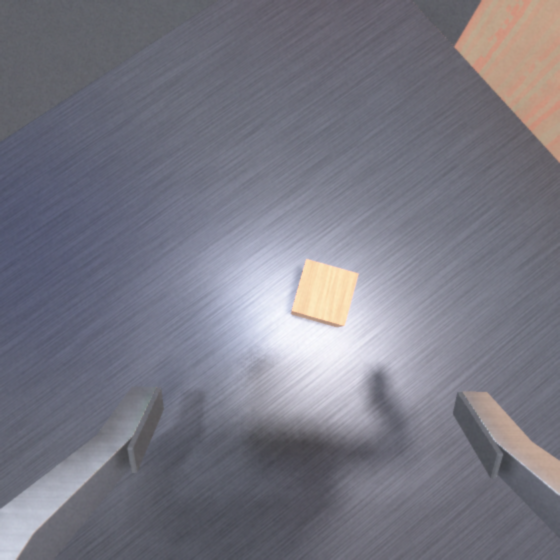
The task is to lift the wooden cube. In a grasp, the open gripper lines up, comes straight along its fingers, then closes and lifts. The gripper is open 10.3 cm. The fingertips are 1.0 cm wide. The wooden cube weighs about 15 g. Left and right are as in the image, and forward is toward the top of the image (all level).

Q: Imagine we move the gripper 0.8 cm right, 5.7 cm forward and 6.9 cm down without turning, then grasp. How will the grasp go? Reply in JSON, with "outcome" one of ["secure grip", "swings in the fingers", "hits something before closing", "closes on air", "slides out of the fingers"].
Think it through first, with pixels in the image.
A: Open fingertips: [219, 272] and [407, 274]
Their height above the table: 2.4 cm
Way in: clear.
The fingers overlap it by 0.9 cm from their tips.
Width at the pads: 3.0 cm
Once gripped, the pads press on it about 5° from head-on.
Weight: about 15 g
Center of mass: [322, 295]
The pads can hold that.
Answer: {"outcome": "secure grip"}
